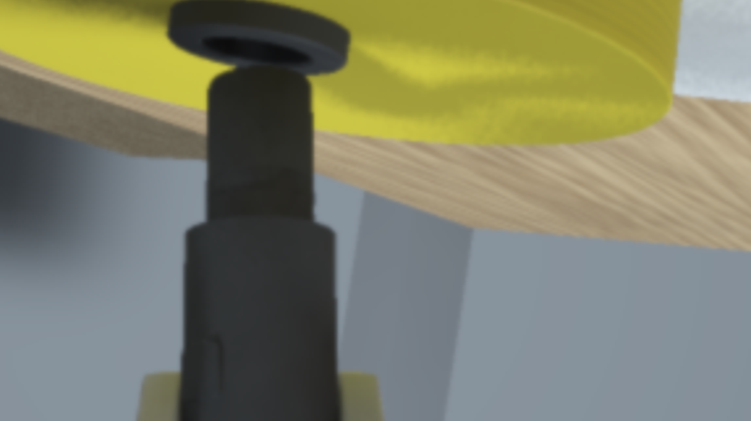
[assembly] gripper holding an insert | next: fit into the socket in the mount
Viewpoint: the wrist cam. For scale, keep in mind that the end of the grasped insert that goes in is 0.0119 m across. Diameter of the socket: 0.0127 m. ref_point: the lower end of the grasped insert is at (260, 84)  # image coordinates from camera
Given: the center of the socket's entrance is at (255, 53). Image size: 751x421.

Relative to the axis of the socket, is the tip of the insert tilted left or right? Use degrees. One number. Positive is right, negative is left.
-9

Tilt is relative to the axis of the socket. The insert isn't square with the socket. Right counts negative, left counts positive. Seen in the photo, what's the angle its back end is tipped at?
-9°

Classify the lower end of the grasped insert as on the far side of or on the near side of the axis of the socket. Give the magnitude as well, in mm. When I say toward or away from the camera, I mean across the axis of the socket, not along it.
1.1 mm to the near side

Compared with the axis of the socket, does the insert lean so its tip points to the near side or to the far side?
far side

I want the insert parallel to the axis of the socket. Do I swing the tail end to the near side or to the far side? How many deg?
11° to the far side
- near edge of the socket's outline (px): (257, 40)
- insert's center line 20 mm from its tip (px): (260, 256)
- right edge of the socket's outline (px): (310, 62)
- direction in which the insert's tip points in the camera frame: [0.00, -0.97, 0.26]
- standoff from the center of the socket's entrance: 3.8 mm
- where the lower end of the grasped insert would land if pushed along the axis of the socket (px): (265, 52)
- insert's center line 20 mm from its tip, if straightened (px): (231, 259)
